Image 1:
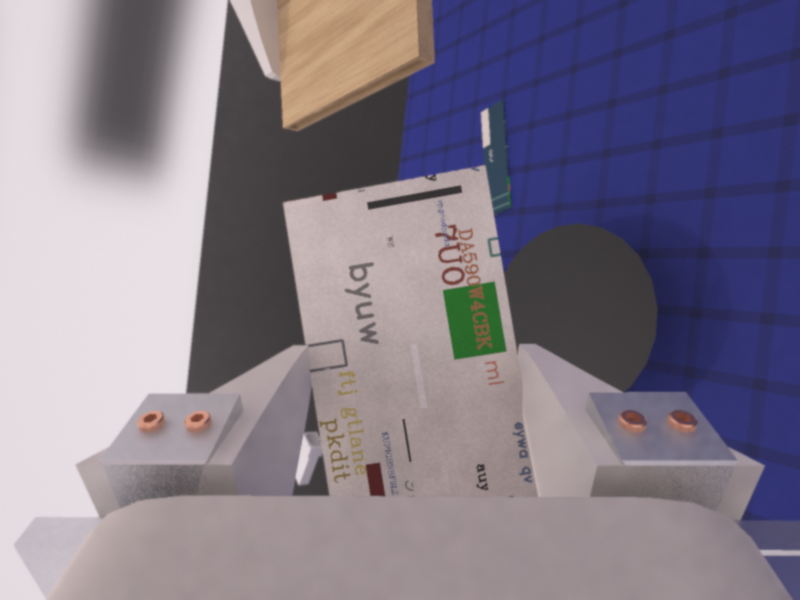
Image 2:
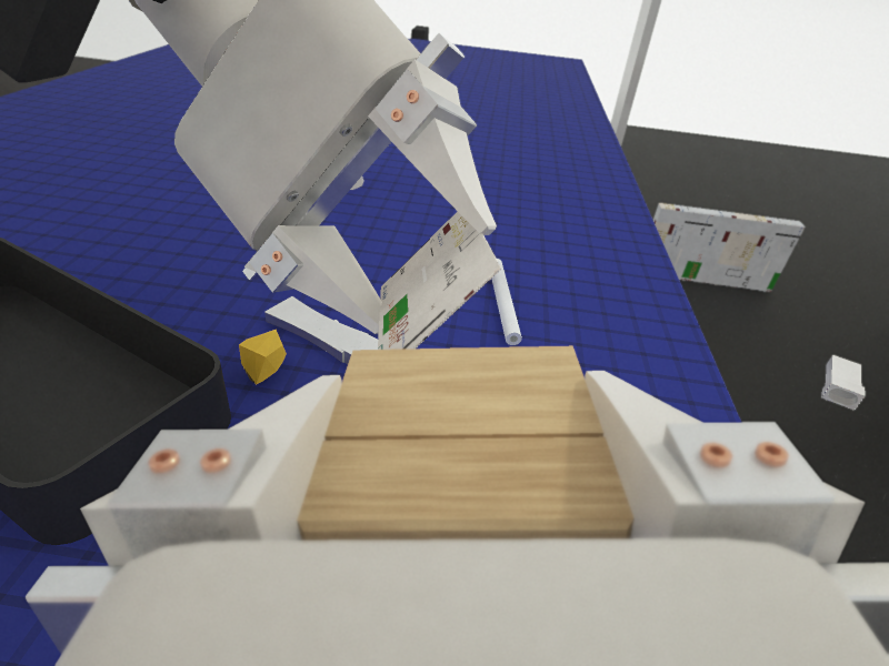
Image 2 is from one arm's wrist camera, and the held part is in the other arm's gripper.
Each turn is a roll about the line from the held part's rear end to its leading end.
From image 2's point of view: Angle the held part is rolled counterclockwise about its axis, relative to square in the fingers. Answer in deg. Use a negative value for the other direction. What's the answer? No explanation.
-2.7

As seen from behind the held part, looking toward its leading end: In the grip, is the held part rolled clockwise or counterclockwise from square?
Counterclockwise

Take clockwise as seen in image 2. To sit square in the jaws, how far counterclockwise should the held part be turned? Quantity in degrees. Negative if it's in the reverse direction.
2.7

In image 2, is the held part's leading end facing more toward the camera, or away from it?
Toward
